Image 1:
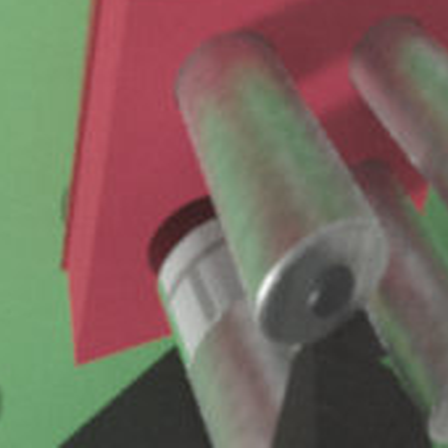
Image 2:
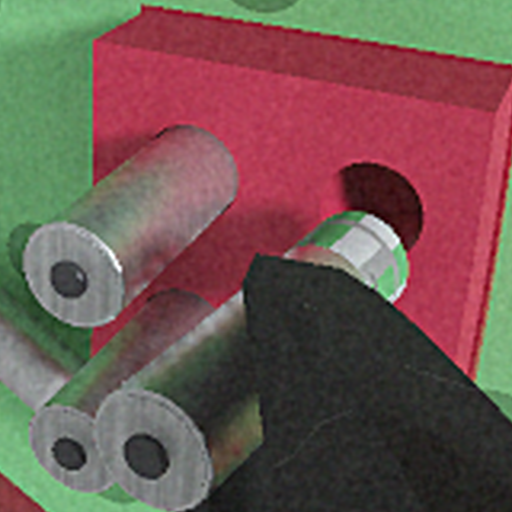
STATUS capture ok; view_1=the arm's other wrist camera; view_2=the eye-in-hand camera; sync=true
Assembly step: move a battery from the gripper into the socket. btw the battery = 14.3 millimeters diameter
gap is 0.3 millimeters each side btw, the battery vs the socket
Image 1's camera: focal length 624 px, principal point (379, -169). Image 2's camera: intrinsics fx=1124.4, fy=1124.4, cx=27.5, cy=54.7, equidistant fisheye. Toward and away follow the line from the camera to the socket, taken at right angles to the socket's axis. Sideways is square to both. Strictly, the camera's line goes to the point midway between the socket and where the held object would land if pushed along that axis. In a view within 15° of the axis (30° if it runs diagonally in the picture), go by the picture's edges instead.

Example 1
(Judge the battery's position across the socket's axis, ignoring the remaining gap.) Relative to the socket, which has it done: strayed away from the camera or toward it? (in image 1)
toward
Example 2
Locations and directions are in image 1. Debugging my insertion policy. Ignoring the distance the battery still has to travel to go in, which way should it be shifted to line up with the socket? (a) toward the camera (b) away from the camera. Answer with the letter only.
b
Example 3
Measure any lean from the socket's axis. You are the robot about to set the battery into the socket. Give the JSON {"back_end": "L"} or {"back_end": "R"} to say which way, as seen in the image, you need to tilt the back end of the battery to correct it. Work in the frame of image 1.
{"back_end": "L"}
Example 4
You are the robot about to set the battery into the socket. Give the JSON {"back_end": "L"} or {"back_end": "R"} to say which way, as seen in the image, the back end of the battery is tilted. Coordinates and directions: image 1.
{"back_end": "R"}
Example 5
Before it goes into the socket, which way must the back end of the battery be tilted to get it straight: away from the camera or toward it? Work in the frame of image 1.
The back end must be tilted 3.9° toward the camera.
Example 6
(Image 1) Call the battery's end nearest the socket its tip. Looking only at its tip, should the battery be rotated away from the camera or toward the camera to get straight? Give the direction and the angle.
Away from the camera, 3.9°
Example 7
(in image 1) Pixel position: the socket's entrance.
(198, 237)
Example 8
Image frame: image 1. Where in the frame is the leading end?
(209, 256)
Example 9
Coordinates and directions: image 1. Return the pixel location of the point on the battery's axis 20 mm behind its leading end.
(273, 399)
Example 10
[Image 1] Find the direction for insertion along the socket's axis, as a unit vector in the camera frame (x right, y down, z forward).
[-0.49, -0.27, 0.83]
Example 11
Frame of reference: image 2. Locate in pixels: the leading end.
(359, 260)
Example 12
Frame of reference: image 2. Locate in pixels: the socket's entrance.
(371, 212)
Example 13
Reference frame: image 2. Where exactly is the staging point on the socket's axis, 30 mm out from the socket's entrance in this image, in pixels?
(295, 319)
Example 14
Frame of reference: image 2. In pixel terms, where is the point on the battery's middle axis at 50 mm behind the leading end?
(149, 453)
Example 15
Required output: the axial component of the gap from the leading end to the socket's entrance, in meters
0.007 m
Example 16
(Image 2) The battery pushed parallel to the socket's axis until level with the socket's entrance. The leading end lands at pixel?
(374, 238)
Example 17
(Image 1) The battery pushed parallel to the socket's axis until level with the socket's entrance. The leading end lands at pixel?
(197, 218)
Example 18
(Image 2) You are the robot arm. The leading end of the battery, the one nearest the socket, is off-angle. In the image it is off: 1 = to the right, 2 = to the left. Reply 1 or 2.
1
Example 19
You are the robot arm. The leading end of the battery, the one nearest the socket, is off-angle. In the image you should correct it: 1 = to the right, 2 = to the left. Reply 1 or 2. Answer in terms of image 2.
2
